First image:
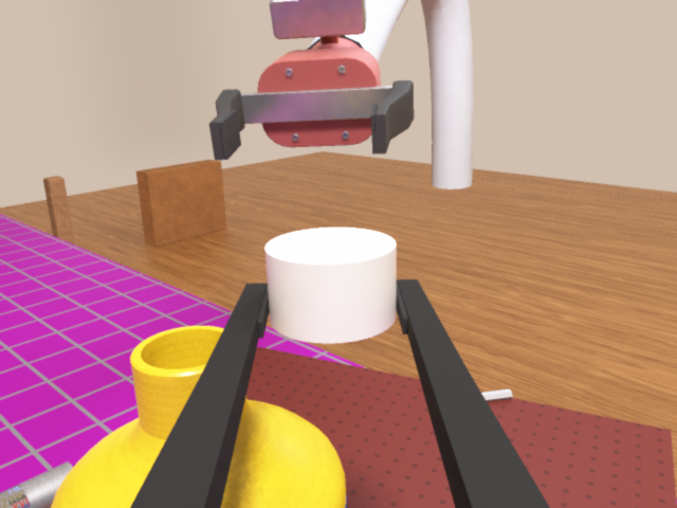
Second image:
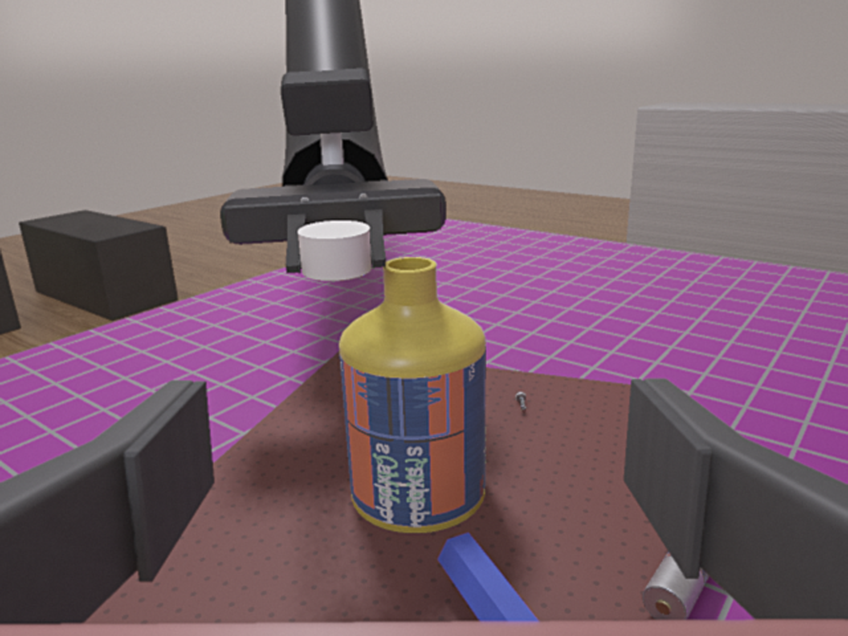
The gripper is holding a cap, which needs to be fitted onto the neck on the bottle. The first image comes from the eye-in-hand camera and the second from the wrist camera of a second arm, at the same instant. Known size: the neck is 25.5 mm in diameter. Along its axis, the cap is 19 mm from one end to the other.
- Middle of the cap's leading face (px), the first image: [332, 317]
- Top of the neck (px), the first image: [186, 347]
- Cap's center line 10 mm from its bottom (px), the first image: [331, 279]
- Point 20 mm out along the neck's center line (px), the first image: [177, 267]
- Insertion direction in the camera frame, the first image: [0.03, 0.95, 0.31]
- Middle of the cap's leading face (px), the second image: [337, 270]
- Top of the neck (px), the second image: [409, 263]
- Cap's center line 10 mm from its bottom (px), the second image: [335, 248]
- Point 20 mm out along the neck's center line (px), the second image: [408, 222]
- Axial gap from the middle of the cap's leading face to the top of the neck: 2 mm
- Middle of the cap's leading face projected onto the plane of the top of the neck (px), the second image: [337, 274]
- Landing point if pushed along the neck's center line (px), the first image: [333, 325]
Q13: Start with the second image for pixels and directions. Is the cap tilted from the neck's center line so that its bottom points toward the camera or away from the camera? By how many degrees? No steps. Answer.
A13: 1 degree away
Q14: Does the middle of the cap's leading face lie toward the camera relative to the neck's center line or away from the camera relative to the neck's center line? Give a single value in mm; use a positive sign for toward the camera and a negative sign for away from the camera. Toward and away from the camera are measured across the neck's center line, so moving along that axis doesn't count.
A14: 11
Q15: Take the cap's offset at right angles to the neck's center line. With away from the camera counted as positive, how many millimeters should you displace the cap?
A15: 11 mm
